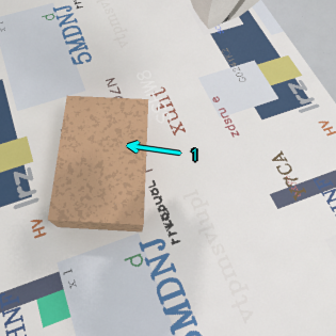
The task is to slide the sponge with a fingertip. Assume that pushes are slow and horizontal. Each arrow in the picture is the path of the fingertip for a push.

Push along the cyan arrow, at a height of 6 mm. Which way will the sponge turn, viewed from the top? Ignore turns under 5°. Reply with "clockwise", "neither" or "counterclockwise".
counterclockwise
